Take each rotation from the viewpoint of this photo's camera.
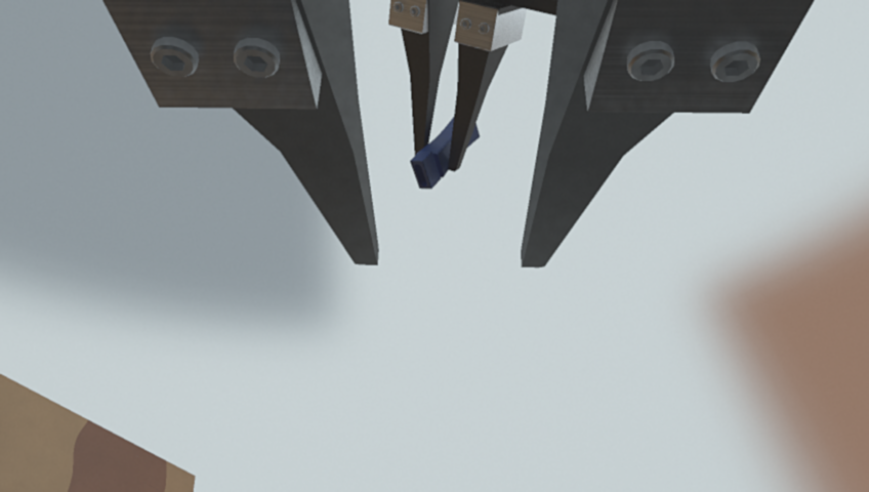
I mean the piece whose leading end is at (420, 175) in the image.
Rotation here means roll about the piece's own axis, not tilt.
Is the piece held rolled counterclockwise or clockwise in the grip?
counterclockwise
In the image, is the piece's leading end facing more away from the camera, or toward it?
toward
